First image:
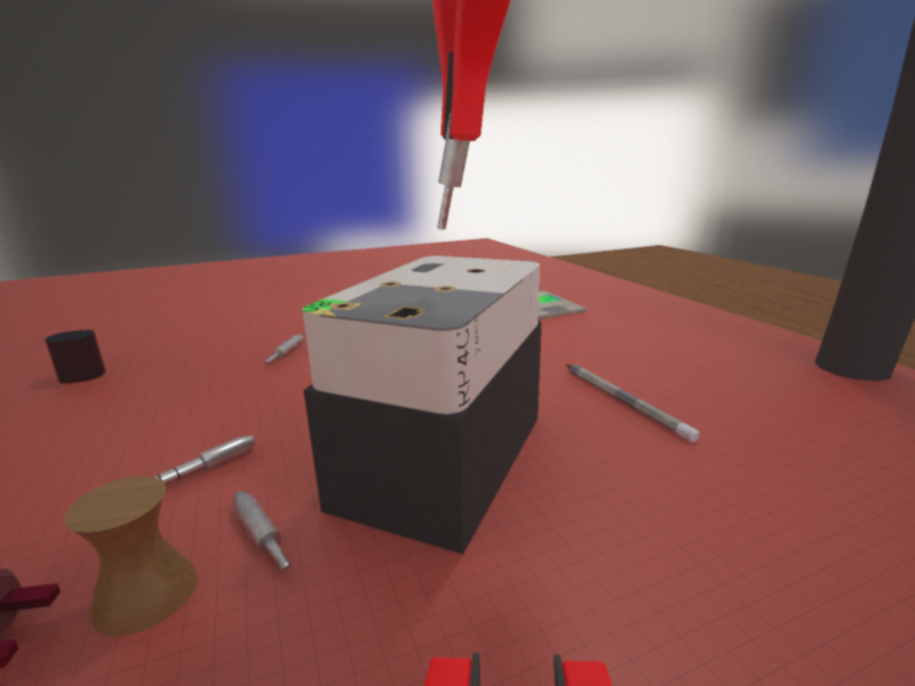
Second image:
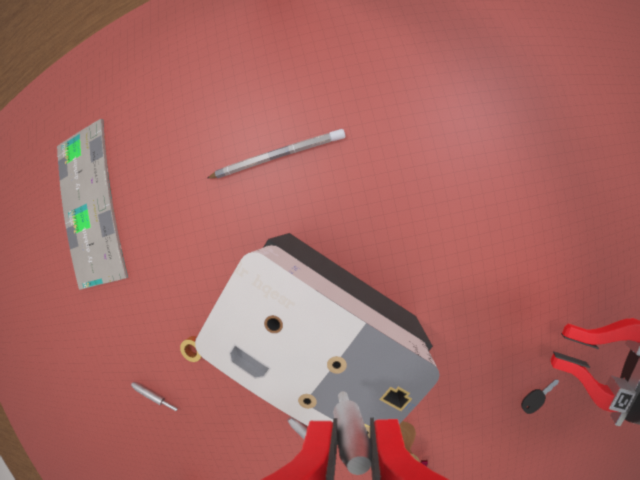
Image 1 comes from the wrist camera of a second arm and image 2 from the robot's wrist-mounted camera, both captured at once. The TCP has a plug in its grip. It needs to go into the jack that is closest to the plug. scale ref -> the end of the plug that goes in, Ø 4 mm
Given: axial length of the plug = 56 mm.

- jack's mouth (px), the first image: (445, 288)
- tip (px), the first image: (441, 229)
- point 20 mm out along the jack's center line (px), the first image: (444, 242)
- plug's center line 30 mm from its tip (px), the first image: (455, 153)
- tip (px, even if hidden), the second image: (342, 395)
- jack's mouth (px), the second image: (336, 364)
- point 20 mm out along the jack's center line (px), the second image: (333, 384)
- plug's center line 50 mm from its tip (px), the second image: (356, 454)
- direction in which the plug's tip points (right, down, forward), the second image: [-0.01, 0.12, 0.99]
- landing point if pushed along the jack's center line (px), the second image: (345, 367)
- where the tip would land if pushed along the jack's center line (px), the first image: (443, 291)
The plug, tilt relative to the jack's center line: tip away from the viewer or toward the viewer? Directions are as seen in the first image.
away
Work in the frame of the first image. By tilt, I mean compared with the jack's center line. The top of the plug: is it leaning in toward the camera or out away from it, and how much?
In toward the camera, 5.3 degrees
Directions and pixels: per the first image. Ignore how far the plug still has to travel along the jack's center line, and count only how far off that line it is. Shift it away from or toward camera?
Away
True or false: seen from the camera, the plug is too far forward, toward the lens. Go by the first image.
True
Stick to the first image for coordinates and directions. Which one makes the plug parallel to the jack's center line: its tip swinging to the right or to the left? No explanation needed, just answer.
right
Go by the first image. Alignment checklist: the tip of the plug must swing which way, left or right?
right
